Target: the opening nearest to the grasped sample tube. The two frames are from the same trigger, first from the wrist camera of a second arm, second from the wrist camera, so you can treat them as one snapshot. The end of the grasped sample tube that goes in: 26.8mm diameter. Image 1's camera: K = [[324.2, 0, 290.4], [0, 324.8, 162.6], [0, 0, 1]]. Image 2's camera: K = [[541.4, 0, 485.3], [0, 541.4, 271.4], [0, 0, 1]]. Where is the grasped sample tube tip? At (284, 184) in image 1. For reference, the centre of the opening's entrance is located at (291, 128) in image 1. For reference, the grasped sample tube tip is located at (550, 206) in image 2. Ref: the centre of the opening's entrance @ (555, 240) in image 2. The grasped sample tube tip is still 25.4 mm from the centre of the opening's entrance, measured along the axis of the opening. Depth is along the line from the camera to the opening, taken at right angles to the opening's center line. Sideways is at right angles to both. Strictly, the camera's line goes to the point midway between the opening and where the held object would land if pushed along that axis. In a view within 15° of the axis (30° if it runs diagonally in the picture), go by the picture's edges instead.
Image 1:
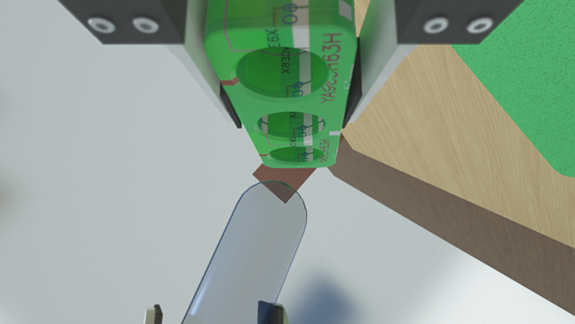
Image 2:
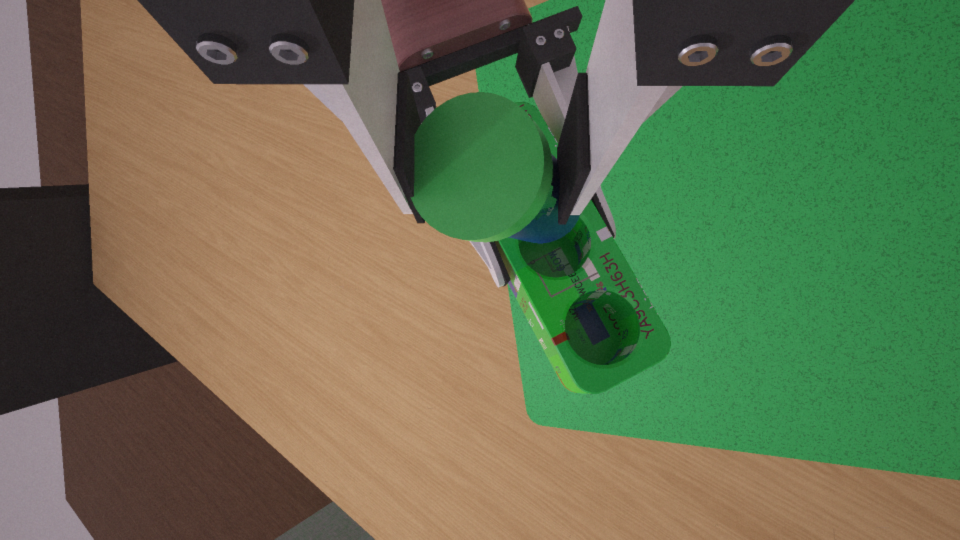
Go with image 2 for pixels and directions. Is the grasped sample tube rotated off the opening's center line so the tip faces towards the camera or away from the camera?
Away
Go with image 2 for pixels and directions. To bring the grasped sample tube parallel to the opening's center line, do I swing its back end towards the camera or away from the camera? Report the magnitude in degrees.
18° away
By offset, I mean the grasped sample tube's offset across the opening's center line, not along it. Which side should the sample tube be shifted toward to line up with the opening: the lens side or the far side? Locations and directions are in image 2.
the lens side
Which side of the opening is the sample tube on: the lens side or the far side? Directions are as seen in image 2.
the far side
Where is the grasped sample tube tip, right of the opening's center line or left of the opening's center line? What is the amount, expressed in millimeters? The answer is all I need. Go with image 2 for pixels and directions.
6.2 mm left
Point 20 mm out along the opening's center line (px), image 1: (291, 174)
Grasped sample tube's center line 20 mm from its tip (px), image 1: (263, 234)
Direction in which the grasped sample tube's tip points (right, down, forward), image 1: [0.39, -0.89, 0.23]
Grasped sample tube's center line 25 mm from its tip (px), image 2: (531, 197)
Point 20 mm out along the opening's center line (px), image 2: (561, 225)
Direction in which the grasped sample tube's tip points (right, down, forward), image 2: [0.34, 0.01, 0.94]
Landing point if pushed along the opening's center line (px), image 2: (543, 227)
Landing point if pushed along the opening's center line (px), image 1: (285, 121)
